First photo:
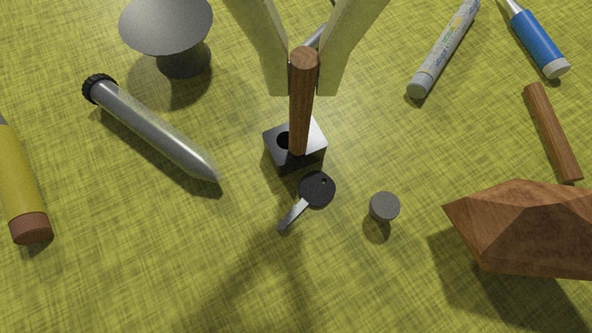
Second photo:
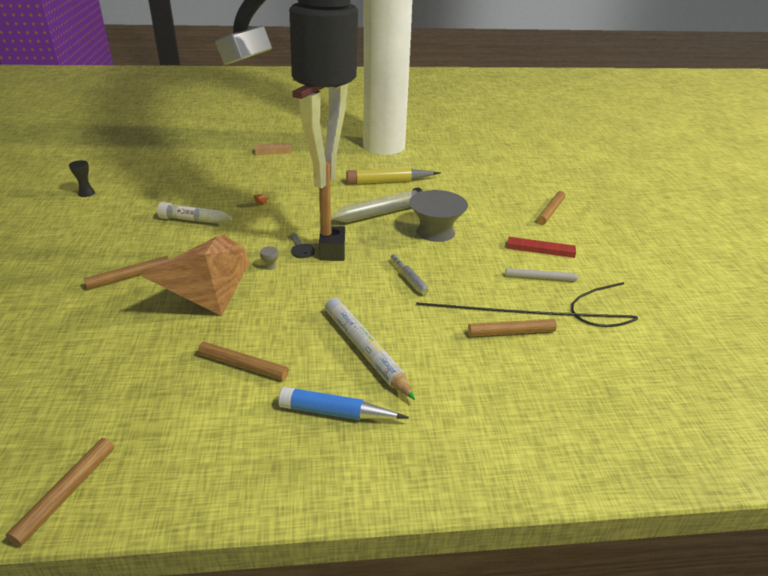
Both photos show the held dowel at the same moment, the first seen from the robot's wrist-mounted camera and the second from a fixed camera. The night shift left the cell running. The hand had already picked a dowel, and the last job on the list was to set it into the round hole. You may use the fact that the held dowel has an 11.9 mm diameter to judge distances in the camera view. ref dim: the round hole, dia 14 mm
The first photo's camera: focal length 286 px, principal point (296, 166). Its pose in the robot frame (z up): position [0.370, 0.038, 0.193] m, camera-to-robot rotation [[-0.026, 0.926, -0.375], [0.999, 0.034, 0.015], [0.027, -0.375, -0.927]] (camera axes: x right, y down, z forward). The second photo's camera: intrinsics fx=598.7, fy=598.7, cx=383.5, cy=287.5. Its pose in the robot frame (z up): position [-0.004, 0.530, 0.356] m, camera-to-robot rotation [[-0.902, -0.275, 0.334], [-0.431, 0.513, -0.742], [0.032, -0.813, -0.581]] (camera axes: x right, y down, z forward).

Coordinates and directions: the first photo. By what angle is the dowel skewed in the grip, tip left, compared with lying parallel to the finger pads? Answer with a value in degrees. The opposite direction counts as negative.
2
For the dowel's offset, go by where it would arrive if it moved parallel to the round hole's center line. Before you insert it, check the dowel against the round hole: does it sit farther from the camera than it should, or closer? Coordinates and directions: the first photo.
Closer
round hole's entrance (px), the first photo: (286, 140)
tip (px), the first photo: (297, 147)
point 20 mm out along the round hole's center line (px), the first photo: (286, 125)
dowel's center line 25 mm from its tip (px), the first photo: (299, 128)
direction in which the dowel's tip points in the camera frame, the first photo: [-0.03, 0.37, 0.93]
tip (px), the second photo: (325, 232)
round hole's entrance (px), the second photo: (333, 232)
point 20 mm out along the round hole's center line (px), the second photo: (333, 216)
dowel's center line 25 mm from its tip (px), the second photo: (325, 212)
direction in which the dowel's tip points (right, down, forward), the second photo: [-0.03, 0.81, 0.58]
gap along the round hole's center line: 1.2 mm
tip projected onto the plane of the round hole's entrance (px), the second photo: (325, 233)
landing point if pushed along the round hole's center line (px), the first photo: (297, 148)
